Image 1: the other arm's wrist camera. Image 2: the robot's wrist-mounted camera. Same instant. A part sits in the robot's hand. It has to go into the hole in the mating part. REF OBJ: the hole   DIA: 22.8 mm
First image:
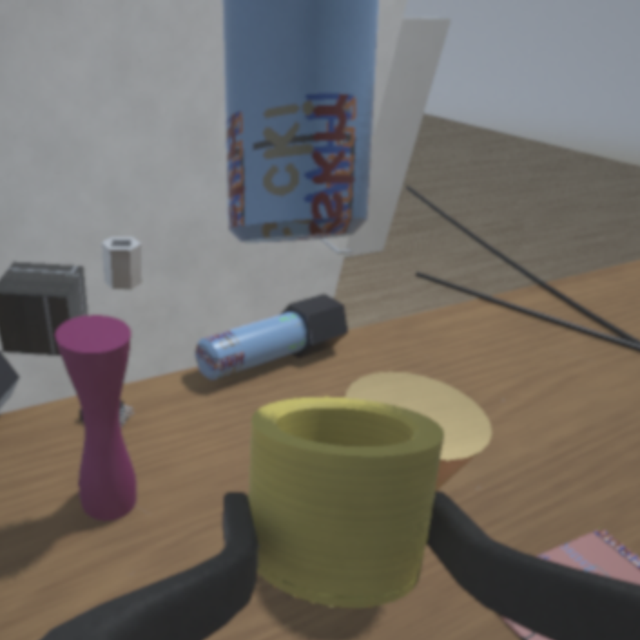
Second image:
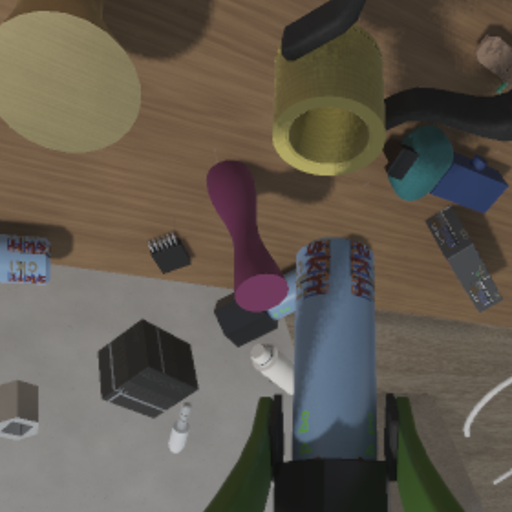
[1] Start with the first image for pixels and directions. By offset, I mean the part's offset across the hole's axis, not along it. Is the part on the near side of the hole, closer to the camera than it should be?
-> No
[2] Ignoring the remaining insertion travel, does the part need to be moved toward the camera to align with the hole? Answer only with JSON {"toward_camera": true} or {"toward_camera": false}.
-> {"toward_camera": true}
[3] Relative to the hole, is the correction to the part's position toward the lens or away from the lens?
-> Toward the lens
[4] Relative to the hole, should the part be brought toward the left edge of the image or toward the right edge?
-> It should be brought toward the right edge.
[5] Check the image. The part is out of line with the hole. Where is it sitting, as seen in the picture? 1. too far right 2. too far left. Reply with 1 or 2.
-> 2
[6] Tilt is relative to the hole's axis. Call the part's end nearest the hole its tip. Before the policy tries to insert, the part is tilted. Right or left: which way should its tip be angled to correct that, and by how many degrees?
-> Left, 3 degrees
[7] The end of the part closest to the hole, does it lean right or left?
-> It leans right.
